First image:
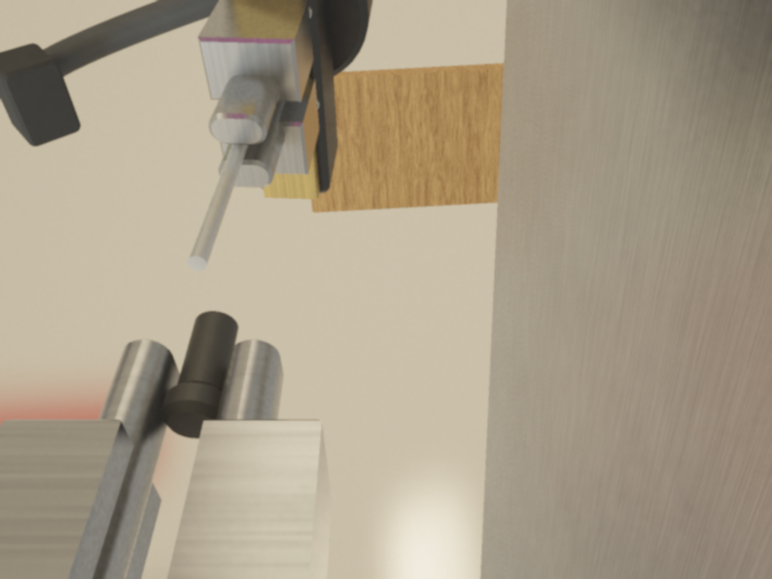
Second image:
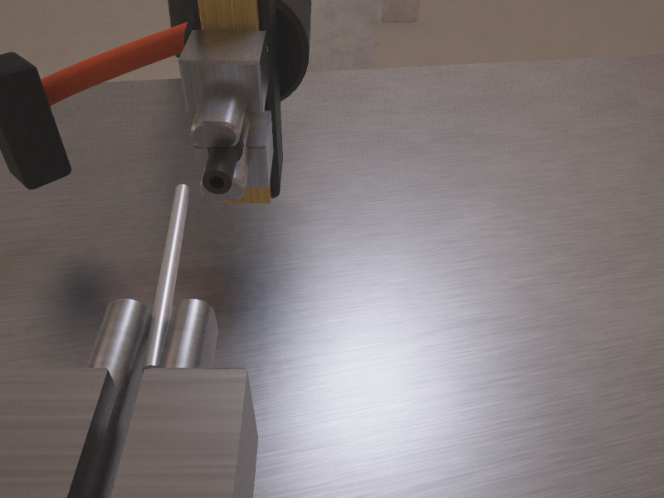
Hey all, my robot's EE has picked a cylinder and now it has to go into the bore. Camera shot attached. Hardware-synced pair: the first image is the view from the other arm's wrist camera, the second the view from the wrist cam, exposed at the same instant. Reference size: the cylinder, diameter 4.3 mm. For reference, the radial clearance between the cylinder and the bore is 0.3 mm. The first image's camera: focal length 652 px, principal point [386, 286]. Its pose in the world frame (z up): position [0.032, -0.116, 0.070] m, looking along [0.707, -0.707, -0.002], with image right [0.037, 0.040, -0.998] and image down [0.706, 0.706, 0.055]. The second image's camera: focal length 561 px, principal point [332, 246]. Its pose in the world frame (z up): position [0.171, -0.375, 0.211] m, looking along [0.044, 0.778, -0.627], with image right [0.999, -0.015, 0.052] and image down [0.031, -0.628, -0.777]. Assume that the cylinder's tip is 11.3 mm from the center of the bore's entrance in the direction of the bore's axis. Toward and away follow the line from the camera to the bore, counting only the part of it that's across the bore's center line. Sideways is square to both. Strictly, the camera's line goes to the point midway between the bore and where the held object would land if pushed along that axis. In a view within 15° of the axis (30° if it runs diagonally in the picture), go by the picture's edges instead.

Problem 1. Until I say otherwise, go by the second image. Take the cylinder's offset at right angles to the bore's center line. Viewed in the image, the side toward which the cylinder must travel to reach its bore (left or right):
Right

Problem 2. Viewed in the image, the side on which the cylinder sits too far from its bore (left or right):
Left

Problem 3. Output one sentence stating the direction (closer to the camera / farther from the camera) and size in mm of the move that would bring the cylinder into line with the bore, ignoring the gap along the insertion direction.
Move it 2 mm farther from the camera.

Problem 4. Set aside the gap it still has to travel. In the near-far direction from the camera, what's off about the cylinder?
It's too near the camera.

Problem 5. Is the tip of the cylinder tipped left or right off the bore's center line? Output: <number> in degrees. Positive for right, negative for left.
-5

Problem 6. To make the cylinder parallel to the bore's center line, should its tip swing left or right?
Right
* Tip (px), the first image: [197, 263]
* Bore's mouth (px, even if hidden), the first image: [216, 325]
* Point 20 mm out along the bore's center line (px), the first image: [231, 264]
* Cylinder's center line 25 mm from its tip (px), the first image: [219, 203]
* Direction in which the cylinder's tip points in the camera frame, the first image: [0.00, 0.64, -0.77]
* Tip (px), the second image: [182, 189]
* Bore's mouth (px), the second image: [216, 182]
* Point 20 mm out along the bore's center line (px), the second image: [207, 219]
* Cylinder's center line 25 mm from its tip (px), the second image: [173, 242]
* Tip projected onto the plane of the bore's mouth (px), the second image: [189, 169]
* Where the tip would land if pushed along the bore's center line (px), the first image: [186, 299]

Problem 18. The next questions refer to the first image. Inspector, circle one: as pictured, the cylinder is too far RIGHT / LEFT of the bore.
Left
